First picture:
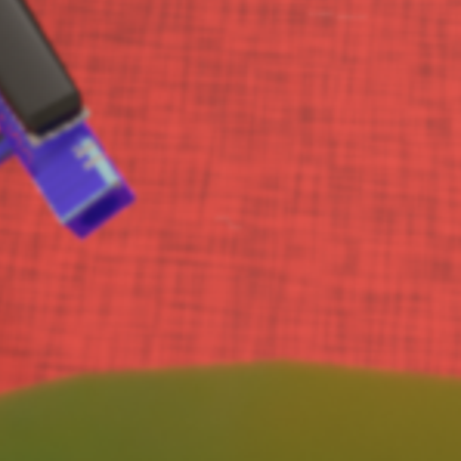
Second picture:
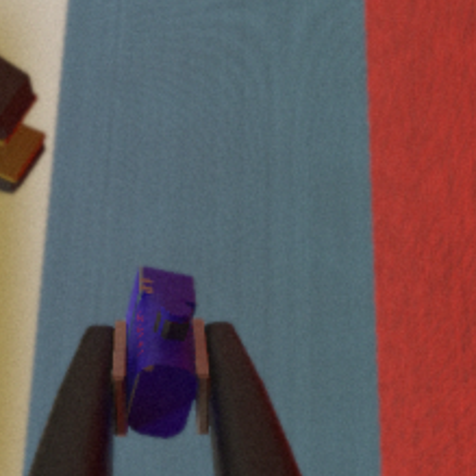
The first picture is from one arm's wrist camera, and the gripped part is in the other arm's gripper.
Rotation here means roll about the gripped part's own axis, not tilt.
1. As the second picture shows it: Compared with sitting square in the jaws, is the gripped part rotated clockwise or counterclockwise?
Clockwise
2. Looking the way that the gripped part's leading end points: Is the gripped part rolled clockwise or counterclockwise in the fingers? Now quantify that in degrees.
Clockwise, 15 deg
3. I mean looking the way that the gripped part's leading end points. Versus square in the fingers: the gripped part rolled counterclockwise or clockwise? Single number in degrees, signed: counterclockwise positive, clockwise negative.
-15
